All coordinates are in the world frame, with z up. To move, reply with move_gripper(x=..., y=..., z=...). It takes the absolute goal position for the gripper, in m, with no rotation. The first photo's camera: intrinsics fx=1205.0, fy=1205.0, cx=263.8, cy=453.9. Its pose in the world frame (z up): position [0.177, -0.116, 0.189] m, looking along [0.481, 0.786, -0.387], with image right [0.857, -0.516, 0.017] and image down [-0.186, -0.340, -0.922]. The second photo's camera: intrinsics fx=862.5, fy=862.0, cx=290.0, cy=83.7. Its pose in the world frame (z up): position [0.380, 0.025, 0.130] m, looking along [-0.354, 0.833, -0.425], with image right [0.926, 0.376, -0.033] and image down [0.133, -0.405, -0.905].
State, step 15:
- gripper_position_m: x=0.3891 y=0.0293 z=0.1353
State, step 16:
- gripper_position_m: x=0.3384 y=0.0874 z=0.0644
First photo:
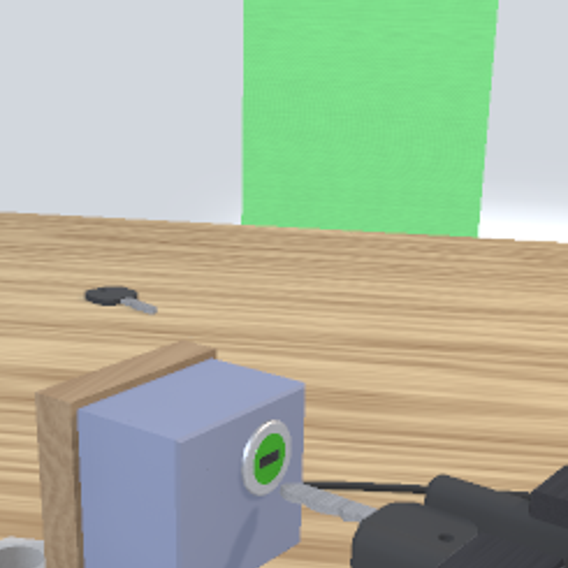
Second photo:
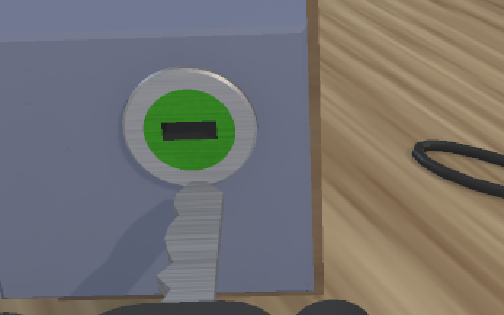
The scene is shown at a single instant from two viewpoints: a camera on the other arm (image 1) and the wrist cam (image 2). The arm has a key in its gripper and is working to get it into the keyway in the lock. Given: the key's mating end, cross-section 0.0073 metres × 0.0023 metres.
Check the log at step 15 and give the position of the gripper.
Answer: x=0.3891 y=0.0293 z=0.1353
